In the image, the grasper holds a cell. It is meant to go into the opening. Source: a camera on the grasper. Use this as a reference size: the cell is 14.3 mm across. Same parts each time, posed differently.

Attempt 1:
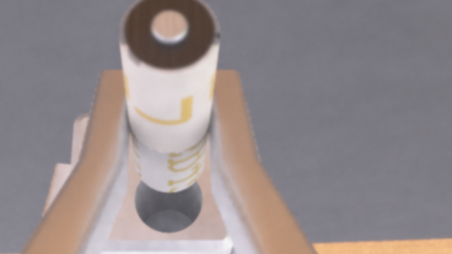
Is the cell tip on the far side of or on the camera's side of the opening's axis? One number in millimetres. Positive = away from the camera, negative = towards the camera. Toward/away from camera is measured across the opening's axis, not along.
1

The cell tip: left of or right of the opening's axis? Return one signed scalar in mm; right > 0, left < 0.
0

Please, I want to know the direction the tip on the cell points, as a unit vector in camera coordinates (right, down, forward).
[-0.01, 0.49, 0.87]

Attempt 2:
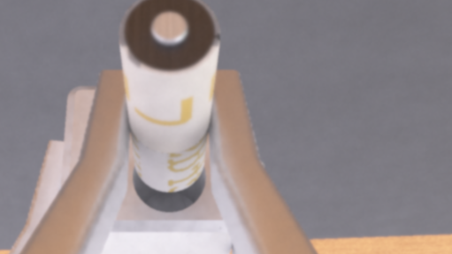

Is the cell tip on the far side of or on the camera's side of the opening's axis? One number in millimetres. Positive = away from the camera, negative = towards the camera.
0

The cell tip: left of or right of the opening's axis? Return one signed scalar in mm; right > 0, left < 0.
0

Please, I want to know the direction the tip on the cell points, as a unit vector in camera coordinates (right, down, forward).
[-0.01, 0.48, 0.88]

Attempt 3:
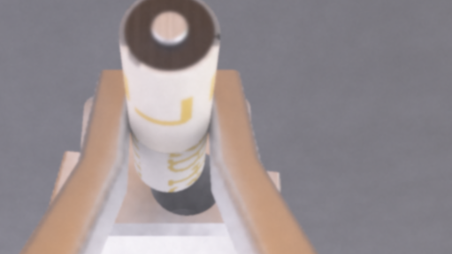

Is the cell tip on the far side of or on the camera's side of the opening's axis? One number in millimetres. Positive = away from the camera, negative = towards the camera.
0

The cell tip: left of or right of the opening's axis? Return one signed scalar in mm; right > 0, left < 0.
-4

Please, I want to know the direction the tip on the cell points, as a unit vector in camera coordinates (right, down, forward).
[-0.01, 0.48, 0.88]

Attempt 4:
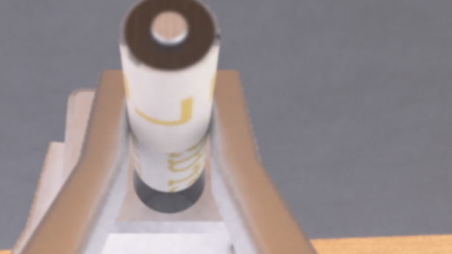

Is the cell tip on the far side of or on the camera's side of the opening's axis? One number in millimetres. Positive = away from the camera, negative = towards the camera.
0

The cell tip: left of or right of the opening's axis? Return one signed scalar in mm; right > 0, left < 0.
0

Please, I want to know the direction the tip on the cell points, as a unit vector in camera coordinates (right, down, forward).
[-0.01, 0.48, 0.88]

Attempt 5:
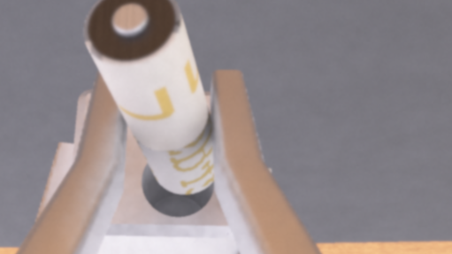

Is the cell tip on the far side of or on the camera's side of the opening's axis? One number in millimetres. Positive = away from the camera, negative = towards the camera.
0

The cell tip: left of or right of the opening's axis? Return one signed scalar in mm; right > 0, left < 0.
2

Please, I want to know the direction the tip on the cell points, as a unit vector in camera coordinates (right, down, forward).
[0.17, 0.51, 0.84]
